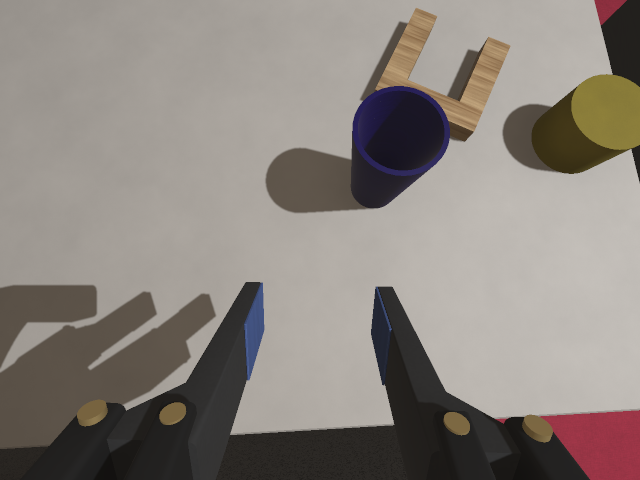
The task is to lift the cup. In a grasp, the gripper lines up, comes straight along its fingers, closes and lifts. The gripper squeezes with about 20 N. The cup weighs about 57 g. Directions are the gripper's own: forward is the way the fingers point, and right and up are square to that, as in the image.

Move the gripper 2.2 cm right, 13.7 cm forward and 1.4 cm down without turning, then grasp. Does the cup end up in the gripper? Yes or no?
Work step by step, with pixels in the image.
Open fingertips: [323, 232] and [375, 233]
Their height above the table: 4.4 cm
Way in: clear.
Between the pads: nothing. They close 2.4 cm to the side of it.
Answer: No

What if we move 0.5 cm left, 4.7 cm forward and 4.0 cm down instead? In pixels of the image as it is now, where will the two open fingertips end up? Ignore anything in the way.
[271, 323] and [345, 326]

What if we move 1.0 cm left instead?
[236, 305] and [345, 309]

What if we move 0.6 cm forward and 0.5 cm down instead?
[266, 310] and [369, 314]

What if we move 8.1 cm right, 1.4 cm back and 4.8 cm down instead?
[471, 442] and [579, 446]
